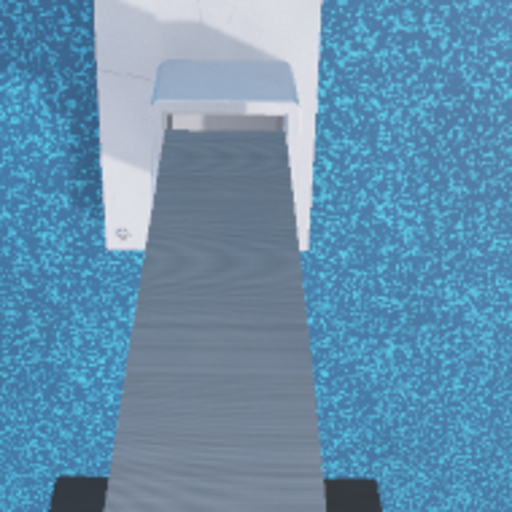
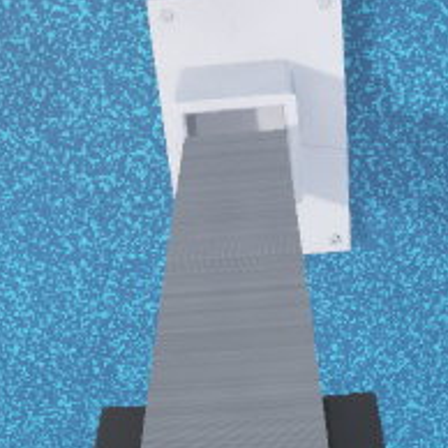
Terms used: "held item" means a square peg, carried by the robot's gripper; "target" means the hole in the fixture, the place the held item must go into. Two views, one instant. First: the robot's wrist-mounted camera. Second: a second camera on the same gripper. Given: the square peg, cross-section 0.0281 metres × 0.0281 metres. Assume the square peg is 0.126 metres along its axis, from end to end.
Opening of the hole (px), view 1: (224, 169)
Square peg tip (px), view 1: (224, 184)
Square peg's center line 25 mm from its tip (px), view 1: (223, 238)
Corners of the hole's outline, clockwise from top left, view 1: (166, 115), (284, 116), (279, 220), (168, 219)
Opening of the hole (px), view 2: (238, 156)
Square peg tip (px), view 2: (239, 178)
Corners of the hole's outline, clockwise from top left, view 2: (184, 115), (284, 107), (290, 194), (196, 202)
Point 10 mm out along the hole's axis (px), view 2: (238, 171)
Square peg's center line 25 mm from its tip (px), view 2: (239, 222)
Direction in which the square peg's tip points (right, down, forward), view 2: [0.00, -0.45, 0.90]
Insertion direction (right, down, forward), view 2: [0.00, -0.46, 0.89]
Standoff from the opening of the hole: 11 mm
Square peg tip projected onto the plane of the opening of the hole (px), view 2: (239, 160)
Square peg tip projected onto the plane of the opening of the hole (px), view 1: (224, 164)
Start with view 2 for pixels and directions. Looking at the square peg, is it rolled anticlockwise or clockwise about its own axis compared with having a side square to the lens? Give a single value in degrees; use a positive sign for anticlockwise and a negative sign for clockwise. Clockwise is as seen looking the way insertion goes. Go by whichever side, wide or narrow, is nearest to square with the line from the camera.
5
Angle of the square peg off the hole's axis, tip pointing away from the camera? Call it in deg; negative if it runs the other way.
1
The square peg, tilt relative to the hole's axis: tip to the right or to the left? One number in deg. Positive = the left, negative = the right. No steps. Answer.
0
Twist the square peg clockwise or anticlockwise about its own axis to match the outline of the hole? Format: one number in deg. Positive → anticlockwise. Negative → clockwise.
0
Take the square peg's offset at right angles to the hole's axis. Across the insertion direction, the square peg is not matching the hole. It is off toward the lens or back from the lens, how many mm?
Back from the lens, 2 mm.
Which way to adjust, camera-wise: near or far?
Near.
